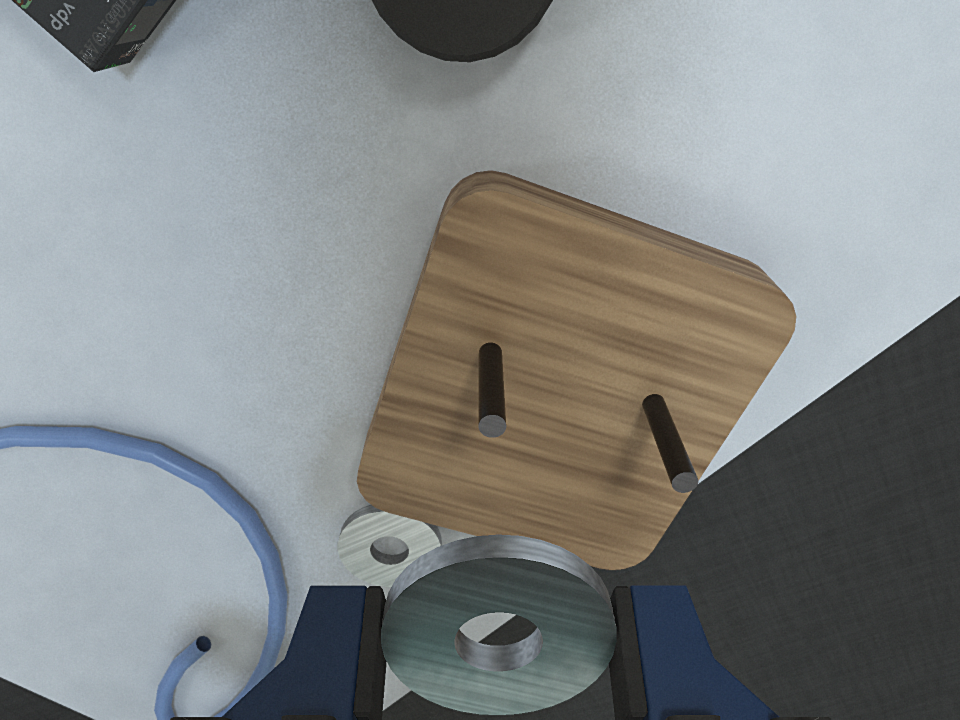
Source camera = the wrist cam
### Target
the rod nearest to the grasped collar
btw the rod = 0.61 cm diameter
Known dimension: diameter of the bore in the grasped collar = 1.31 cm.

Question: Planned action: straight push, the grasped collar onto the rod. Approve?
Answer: Yes. It's lined up and straight, so guide it straight on.
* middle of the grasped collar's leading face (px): (497, 617)
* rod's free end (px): (492, 426)
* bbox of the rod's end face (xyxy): [478, 414, 506, 437]
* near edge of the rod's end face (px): (492, 414)
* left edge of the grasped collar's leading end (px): (385, 619)
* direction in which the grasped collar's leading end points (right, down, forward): [0.00, -0.49, 0.87]
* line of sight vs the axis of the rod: 35°
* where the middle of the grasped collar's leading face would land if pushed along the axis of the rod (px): (492, 427)
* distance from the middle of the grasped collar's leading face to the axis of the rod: 0.2 mm
